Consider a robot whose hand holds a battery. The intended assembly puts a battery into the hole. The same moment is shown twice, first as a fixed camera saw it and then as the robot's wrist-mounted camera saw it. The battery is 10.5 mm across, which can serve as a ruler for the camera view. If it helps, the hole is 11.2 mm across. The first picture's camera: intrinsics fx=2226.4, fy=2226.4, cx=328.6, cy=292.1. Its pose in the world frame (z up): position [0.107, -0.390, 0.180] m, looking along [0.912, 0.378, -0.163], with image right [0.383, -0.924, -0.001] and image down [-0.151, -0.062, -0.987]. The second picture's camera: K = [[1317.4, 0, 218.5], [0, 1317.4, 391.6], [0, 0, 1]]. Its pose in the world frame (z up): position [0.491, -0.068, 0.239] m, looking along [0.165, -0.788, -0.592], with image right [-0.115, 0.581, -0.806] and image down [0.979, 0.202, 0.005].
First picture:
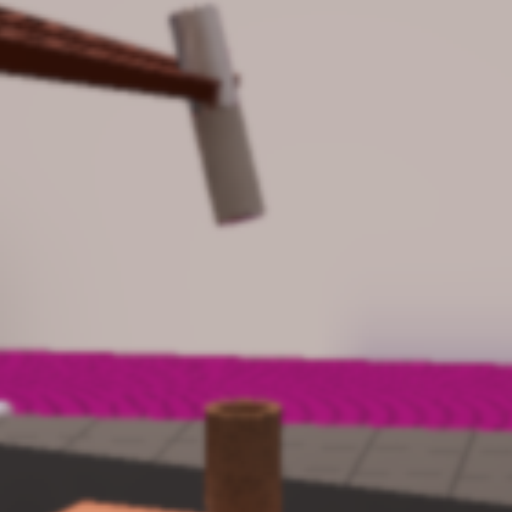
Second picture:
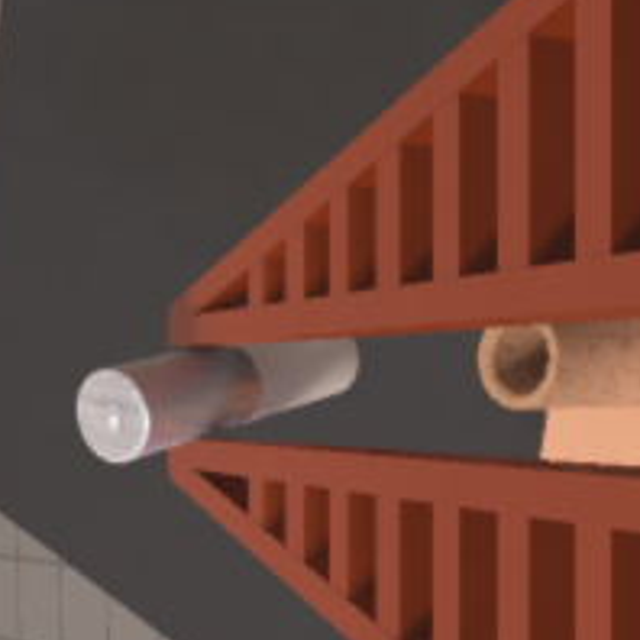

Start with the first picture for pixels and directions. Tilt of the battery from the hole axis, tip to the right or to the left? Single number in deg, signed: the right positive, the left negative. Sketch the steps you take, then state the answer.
Tip at (241, 220)
30 mm back along its center line: (208, 77)
If it were straight, that would be at (240, 72)
The difference has a component of 32.4 px to the left
At about 4.95 px/mm, that's 32.4 / 4.95 = 6.5 mm
Its back end leans asin(6.5 / 30) = 13° that way, so its tip points to the right
Final answer: +13
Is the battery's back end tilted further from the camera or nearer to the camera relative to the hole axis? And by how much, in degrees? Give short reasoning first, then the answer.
If it were straight, the battery would be seen about 82° from end-on
It's seen about 96° from end-on
Its back end leans 96 - 82 = 14° further from the camera, so its tip points nearer to the camera
Final answer: 14° further
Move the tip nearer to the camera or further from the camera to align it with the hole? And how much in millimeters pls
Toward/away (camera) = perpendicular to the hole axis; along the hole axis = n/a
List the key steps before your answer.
The first picture: tip at (241, 220), hole at (242, 407)
The second picture: tip at (326, 355), hole at (517, 357)
Let g be the gap along the axis, d the offset away from the first picture's camera, and s the offset to the right in the first picture
s ≈ -0.1 mm
In the first picture it looks 37.9 mm out along the axis: 0.98 g + 0.21 d = 37.9
In the second picture it looks 0.1 mm across the axis (down is positive): 0.97 d + 0.26 s = 0.1
Solving: g = 38.6 mm, d = 0.1 mm
Final answer: 0.1 mm nearer
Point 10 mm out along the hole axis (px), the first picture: (242, 359)
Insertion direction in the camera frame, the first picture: [0.00, 0.99, 0.16]
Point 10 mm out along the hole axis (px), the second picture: (472, 357)
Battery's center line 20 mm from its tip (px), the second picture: (239, 380)
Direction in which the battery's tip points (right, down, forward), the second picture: [0.61, -0.17, 0.77]
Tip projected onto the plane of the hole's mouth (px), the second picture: (517, 358)
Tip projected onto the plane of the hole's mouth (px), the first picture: (242, 407)
